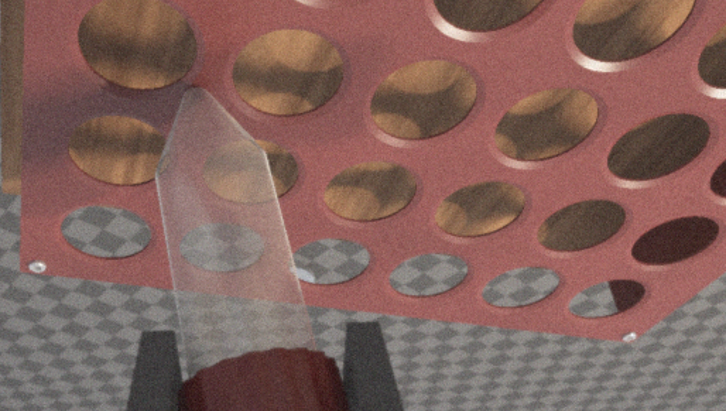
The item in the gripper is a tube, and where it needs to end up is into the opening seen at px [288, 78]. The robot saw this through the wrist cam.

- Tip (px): (196, 97)
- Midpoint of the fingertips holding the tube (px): (262, 358)
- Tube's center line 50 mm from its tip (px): (232, 267)
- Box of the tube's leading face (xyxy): [183, 87, 209, 106]
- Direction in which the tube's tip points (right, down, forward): [-0.21, -0.85, 0.48]
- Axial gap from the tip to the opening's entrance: 2 mm
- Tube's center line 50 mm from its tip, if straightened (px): (193, 262)
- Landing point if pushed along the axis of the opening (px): (196, 92)

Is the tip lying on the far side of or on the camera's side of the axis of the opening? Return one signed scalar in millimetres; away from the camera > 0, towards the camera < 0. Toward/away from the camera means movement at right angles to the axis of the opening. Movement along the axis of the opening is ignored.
4

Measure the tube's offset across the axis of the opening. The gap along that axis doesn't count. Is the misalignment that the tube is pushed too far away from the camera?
Yes

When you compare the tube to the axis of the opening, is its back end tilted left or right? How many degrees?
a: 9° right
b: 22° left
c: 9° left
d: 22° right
a

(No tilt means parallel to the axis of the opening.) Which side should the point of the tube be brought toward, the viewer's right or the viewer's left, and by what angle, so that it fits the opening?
The viewer's right, 9°

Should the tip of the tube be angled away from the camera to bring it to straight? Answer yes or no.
yes
